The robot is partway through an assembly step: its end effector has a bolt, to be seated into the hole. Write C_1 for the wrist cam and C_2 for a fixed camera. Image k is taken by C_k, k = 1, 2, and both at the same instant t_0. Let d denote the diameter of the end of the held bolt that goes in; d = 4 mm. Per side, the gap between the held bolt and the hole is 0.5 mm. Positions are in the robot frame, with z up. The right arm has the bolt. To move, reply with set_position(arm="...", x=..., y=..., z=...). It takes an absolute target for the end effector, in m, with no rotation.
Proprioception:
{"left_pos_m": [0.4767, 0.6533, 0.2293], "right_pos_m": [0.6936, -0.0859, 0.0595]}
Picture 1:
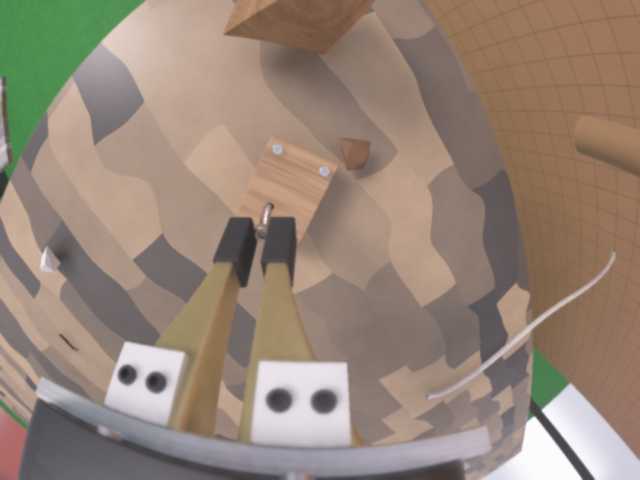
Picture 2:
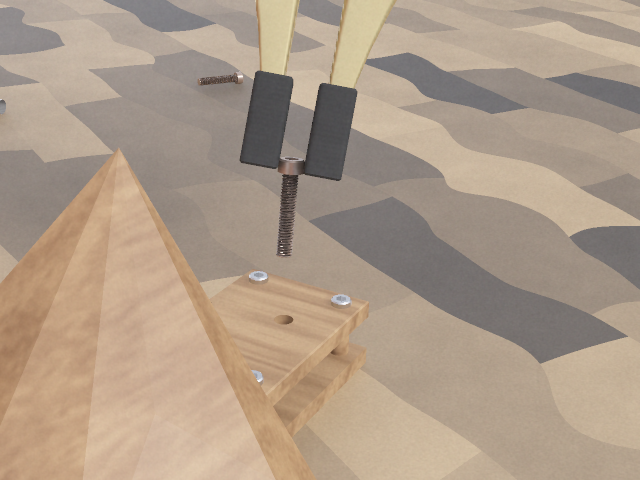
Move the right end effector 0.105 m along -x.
set_position(arm="right", x=0.5886, y=-0.0859, z=0.0595)
